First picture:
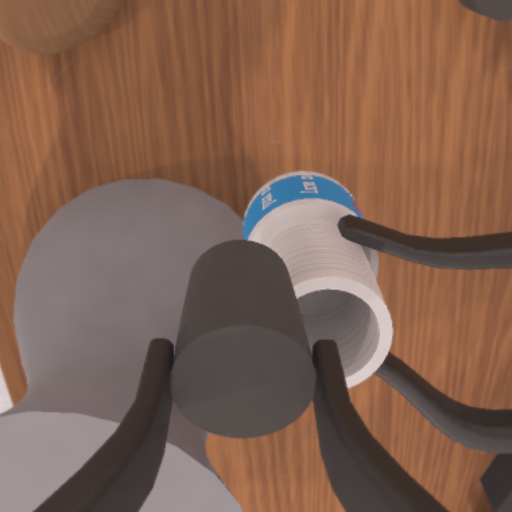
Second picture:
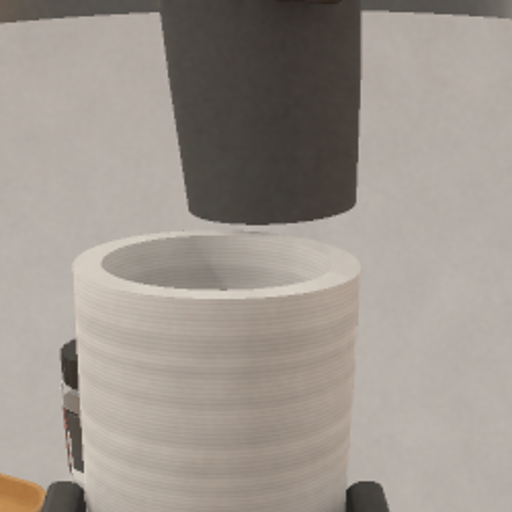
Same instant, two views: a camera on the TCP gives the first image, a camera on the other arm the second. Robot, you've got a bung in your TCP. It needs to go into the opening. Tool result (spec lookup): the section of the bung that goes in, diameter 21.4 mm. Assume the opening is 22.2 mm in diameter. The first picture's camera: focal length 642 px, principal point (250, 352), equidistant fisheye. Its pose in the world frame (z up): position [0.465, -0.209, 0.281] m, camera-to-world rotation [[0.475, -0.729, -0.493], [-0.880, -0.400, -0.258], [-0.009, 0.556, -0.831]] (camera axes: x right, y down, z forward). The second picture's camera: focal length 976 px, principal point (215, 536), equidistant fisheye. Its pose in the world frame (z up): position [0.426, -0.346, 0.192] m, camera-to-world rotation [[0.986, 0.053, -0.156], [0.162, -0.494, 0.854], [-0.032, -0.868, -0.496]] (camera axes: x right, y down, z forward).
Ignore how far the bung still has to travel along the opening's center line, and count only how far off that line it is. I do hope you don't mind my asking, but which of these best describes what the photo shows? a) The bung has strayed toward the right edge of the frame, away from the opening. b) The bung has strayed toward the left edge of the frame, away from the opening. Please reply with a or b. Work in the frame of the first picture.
b
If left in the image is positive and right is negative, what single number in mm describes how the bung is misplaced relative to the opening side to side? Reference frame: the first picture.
+16 mm
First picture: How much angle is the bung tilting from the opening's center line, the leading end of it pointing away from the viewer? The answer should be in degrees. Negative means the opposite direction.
-5
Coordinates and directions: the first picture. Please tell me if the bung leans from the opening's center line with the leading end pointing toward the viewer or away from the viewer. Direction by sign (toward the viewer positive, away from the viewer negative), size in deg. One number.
5
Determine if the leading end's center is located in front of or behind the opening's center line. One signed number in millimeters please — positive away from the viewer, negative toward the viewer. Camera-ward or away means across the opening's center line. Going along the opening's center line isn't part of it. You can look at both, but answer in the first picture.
-15
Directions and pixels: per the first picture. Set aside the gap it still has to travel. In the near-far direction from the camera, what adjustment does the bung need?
Move it farther from the camera.
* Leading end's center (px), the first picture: (239, 284)
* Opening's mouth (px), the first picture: (326, 337)
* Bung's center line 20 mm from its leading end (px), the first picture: (241, 346)
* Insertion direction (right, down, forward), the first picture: [-0.01, -0.53, 0.85]
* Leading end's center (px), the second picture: (272, 203)
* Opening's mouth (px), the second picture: (216, 259)
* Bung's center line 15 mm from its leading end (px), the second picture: (265, 76)
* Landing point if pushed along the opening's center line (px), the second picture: (271, 218)
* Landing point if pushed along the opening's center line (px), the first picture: (239, 280)
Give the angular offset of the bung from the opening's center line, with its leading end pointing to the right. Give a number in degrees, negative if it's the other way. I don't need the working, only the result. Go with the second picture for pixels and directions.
4
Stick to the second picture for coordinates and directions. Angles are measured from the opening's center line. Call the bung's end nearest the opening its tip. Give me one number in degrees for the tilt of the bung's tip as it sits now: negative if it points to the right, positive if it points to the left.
-4°
